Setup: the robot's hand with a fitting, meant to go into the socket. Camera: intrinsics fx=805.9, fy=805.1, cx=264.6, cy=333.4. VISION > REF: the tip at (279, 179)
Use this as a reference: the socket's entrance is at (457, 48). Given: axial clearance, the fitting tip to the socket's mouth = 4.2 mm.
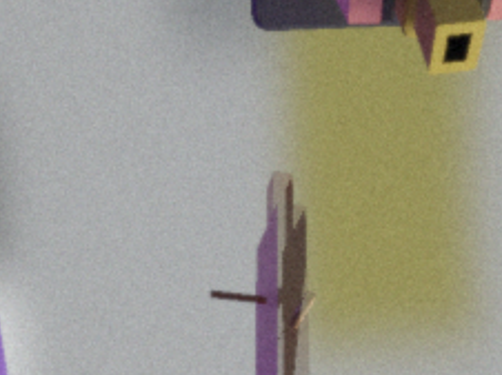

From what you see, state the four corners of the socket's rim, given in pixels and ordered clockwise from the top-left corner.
(447, 35), (472, 32), (466, 61), (442, 63)
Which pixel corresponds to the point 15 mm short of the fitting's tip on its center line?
(280, 277)
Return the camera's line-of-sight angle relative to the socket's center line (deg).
42 deg
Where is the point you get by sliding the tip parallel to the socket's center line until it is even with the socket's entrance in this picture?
(275, 157)
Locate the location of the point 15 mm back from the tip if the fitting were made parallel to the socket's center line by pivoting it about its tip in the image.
(295, 268)
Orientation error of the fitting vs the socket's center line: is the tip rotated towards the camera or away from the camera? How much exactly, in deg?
towards, 5 deg
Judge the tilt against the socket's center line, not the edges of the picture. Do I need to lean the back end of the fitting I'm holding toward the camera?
Yes.
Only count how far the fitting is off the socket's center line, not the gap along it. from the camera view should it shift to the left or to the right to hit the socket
to the right
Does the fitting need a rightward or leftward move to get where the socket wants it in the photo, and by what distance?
Rightward, 25.9 mm
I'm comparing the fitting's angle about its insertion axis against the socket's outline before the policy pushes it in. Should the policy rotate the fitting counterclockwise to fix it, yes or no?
Yes.
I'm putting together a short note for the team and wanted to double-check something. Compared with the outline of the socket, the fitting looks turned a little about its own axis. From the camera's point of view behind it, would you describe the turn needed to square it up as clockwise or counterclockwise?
Counterclockwise
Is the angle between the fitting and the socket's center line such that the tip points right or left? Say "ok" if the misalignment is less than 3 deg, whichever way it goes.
right
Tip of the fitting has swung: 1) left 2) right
2
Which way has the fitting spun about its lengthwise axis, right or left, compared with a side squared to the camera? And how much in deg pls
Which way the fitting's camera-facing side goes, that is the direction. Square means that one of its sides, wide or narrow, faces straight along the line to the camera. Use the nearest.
right, 15 deg
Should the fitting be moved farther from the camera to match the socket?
No
